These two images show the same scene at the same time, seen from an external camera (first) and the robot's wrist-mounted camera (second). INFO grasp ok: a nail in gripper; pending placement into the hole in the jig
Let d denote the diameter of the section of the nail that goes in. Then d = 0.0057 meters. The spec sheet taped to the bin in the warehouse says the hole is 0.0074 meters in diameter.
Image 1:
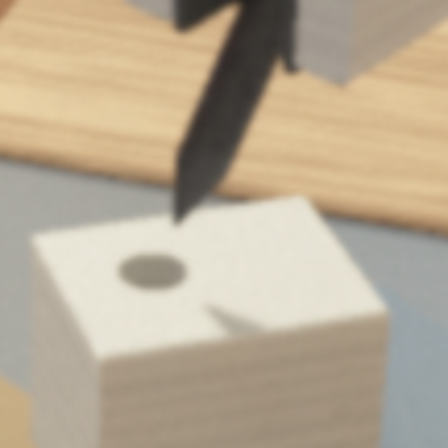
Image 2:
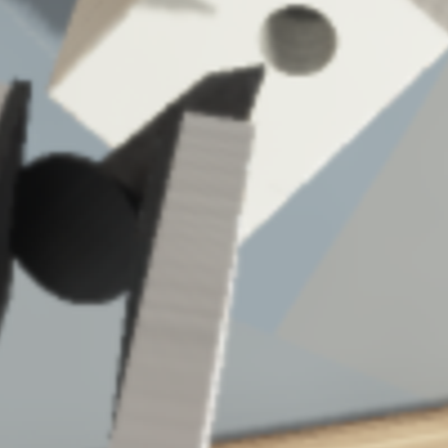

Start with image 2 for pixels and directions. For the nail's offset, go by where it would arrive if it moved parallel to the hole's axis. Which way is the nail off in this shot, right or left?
It's off to the left.
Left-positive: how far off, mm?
2.7 mm
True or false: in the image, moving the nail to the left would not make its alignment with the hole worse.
False
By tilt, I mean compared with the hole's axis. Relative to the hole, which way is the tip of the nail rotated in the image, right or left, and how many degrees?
Right, 20.2 degrees
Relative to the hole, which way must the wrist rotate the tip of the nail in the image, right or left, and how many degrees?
Left, 20.2 degrees
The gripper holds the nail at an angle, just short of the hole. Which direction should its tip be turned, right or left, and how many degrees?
Left, 20.2 degrees
